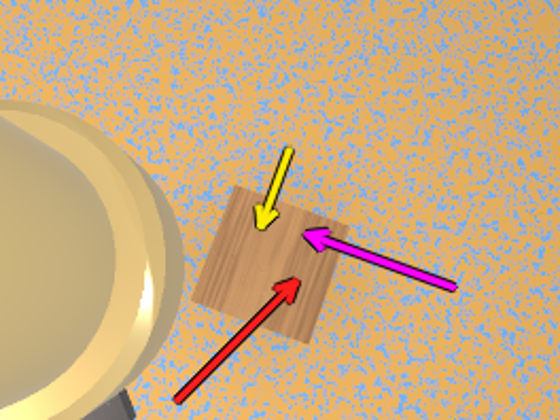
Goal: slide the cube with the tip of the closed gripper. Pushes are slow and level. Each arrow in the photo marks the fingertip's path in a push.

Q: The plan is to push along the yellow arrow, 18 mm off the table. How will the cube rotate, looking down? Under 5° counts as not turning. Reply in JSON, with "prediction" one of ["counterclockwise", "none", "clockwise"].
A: {"prediction": "counterclockwise"}
